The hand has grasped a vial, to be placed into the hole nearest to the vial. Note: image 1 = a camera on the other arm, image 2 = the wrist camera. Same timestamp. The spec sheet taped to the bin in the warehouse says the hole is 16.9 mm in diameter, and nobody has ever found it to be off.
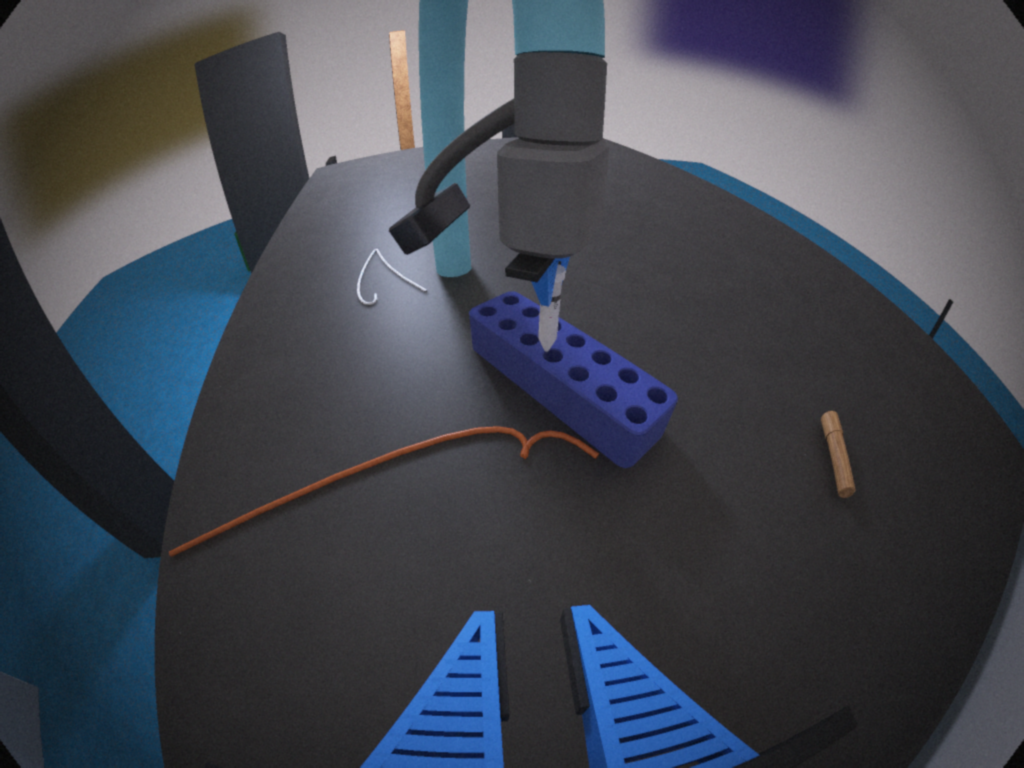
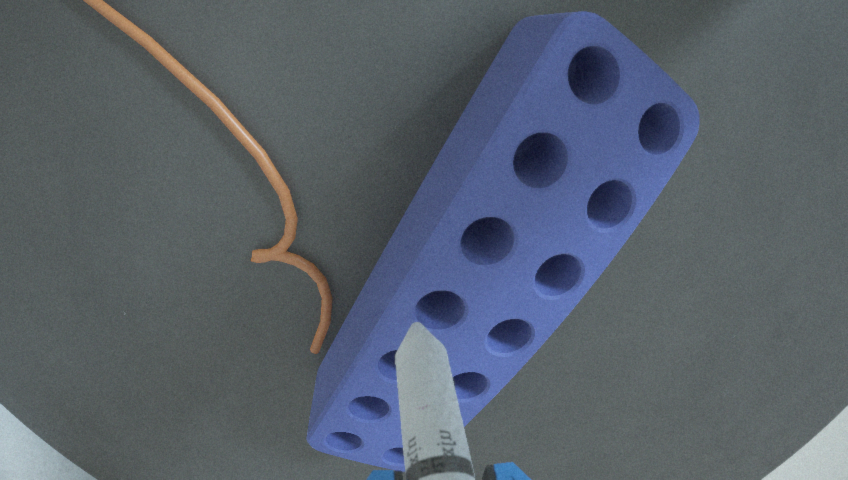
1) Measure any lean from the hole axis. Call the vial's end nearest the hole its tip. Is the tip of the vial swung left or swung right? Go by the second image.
It's swung left.
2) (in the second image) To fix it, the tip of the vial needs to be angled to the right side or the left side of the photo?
It needs to be angled to the right side.
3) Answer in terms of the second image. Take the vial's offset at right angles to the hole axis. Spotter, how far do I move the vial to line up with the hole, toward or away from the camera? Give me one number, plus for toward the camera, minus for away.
-5 mm
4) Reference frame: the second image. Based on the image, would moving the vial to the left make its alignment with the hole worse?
Yes
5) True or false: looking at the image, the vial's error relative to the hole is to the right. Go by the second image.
False
